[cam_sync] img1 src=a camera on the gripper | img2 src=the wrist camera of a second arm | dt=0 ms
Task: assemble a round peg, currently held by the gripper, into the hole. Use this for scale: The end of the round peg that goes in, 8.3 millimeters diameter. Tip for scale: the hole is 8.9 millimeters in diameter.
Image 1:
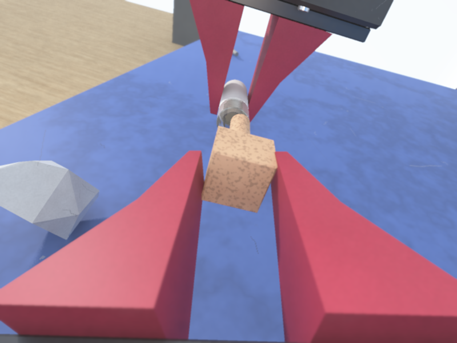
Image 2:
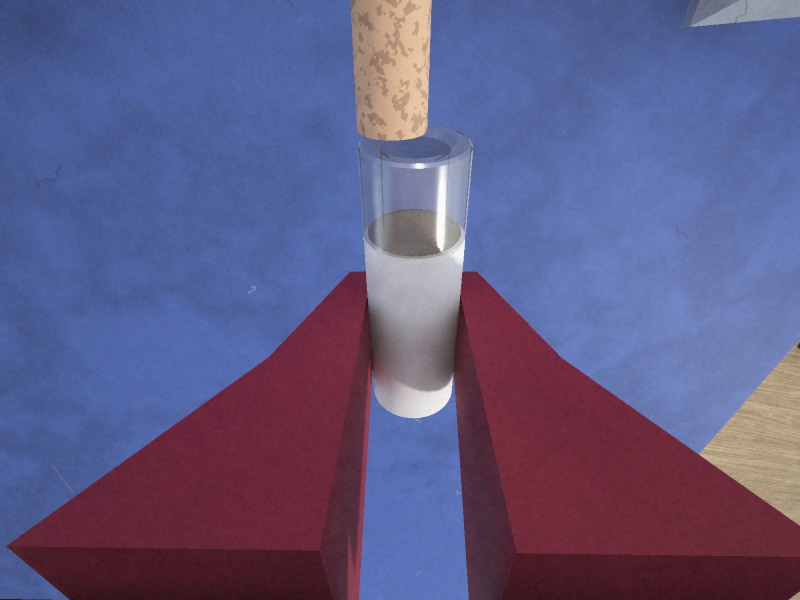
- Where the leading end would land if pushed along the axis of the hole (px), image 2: (392, 147)
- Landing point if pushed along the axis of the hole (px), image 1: (240, 121)
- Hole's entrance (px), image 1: (232, 123)
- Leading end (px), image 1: (240, 123)
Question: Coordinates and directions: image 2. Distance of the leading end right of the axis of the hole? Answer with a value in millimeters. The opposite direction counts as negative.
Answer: -2.8
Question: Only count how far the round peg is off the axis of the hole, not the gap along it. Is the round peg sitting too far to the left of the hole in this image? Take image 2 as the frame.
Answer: Yes
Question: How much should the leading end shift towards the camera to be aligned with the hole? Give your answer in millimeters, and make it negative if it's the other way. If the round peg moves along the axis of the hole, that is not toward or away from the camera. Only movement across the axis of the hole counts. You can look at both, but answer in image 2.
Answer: -1.8
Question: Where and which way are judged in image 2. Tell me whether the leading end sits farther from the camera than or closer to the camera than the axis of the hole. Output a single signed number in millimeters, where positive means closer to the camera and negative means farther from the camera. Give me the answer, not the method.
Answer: 1.8
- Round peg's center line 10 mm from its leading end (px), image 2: (391, 33)
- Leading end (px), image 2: (392, 129)
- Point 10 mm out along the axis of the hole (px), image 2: (415, 53)
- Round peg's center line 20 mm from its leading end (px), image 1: (238, 146)
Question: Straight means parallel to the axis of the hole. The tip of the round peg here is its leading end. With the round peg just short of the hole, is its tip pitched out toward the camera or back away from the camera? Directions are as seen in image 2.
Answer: Out toward the camera
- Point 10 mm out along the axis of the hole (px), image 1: (232, 133)
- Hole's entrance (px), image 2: (415, 141)
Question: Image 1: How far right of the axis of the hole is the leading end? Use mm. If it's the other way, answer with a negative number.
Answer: 3.1
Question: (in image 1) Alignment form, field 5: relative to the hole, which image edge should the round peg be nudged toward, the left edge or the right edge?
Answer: Left edge
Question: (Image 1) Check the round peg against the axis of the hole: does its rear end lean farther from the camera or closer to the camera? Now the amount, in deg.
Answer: 2.3 degrees farther
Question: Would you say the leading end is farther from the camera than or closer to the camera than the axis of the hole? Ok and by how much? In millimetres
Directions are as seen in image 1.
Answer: 1.2 mm closer
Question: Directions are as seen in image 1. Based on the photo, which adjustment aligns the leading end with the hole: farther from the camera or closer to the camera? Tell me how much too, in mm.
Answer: 1.2 mm farther
